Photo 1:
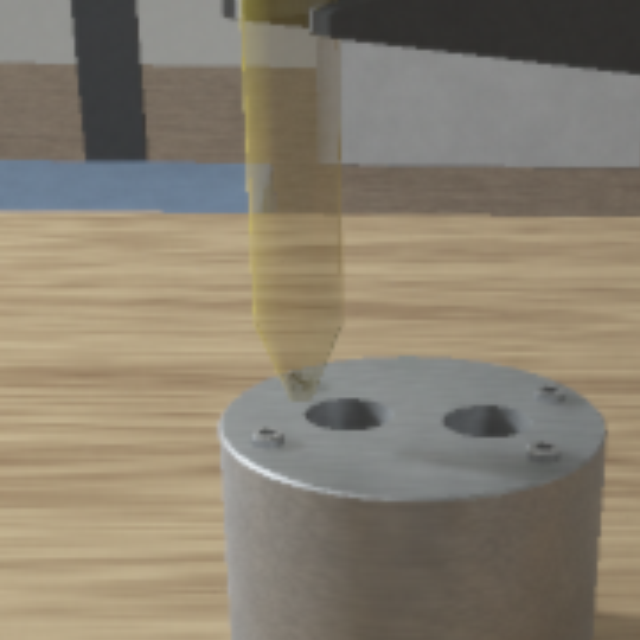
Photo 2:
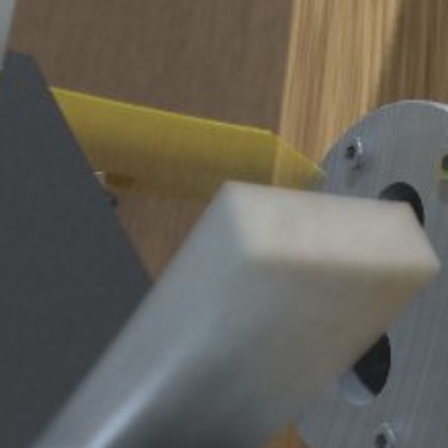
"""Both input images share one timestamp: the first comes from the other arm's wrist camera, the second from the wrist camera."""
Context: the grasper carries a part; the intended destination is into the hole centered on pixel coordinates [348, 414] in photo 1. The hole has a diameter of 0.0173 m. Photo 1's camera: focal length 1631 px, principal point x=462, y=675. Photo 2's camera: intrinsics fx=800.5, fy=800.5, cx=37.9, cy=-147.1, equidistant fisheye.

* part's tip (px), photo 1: x=300, y=398
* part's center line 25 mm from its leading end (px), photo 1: x=297, y=264
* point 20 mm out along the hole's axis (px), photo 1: x=347, y=314
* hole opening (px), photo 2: x=394, y=226
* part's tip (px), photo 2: x=320, y=180
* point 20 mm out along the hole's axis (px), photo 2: x=307, y=218
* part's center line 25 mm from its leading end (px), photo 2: x=211, y=164
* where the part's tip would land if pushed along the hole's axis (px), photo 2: x=354, y=184
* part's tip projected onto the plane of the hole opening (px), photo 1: x=302, y=442

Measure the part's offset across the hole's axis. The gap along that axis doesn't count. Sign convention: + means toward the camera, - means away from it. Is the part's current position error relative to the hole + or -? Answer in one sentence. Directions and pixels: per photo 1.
The error is +.

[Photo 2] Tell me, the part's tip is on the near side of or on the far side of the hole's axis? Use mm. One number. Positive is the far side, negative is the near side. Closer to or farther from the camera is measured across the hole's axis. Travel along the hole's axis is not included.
15.1
